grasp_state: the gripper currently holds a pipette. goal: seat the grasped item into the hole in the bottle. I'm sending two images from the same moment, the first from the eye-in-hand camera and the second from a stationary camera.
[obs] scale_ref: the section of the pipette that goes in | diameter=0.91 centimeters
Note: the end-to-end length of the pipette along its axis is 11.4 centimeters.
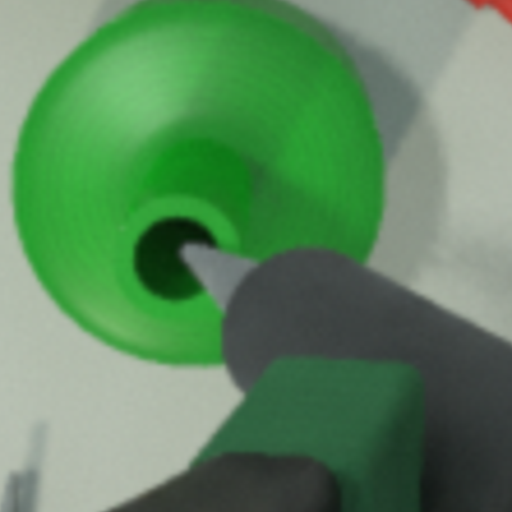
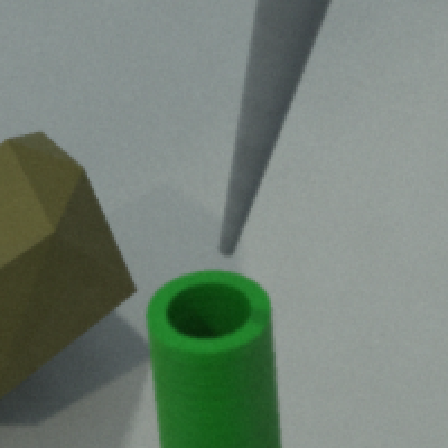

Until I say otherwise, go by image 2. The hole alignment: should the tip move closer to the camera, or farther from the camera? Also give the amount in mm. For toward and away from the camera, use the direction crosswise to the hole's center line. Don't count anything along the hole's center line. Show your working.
Tip at (226, 250), hole at (208, 310)
Gap along the axis ≈ 7.4 mm
Pushed straight in, it lands at (230, 301)
Its miss has a component of 7.5 px farther from the camera
Scale that way ≈ 5.84 px/mm
Offset = 7.5 / 5.84 = 1.3 mm
Answer: Closer, 1.3 mm
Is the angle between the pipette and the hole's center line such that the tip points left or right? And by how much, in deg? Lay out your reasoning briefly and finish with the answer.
Tip at (226, 250)
30 mm back along its center line: (281, 43)
If it were straight, that would be at (207, 32)
The difference has a component of 72.4 px right
At about 9.58 px/mm, that's 72.4 / 9.58 = 7.6 mm
Its tail end leans asin(7.6 / 30) = 15° that way, so its tip points left
Answer: Left, 15°
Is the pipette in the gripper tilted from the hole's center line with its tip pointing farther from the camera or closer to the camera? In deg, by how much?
Farther, 4°
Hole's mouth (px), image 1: (176, 258)
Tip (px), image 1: (190, 252)
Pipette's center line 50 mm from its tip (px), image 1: (311, 336)
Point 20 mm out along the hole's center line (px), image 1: (164, 296)
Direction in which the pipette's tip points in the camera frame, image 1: [-0.38, -0.02, 0.93]
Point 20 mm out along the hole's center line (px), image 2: (196, 171)
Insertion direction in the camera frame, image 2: [0.10, 0.76, 0.64]
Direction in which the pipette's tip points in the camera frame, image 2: [-0.15, 0.72, 0.68]
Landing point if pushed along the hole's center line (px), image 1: (194, 239)
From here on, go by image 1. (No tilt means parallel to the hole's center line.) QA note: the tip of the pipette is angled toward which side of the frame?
Left
